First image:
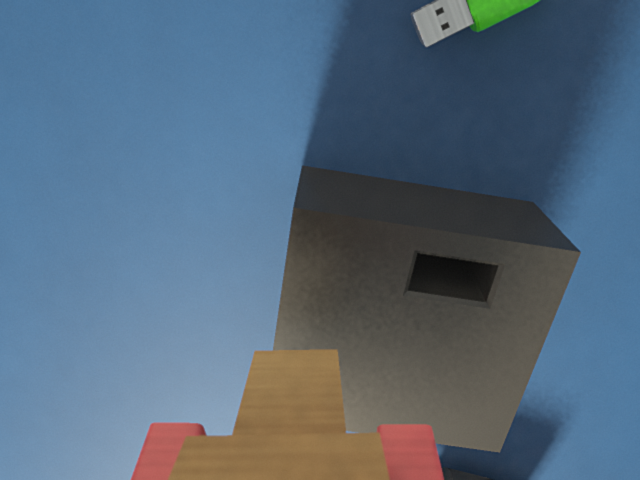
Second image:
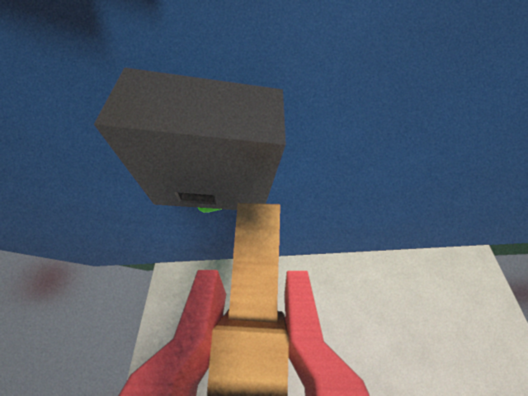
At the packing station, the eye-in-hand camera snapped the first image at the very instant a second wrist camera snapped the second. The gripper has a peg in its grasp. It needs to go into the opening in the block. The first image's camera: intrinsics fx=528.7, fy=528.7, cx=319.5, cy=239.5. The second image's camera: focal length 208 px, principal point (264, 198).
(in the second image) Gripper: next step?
Swing the peg's rear end 13° to the near side, pivoting on its tip. Roll it 10° clockwise, as seen from its rear end. Move the peg 31 mm left and 24 mm to the far side. Then slide it straight in.

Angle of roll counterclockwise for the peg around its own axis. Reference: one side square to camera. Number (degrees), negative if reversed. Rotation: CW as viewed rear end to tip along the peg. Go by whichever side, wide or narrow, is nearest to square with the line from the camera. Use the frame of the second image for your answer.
4
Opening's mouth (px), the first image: (453, 280)
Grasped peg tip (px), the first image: (296, 369)
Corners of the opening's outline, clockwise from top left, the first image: (417, 254), (500, 267), (487, 304), (407, 292)
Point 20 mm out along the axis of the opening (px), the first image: (473, 329)
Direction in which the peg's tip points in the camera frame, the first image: [-0.01, -0.20, 0.98]
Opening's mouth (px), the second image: (196, 198)
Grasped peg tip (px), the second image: (259, 205)
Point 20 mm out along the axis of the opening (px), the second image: (190, 233)
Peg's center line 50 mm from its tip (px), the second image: (253, 328)
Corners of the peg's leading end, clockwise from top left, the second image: (237, 202), (280, 204), (279, 208), (240, 207)
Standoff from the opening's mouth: 12 mm
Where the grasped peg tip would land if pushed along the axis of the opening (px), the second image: (259, 183)
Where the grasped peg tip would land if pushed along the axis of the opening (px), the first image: (300, 337)
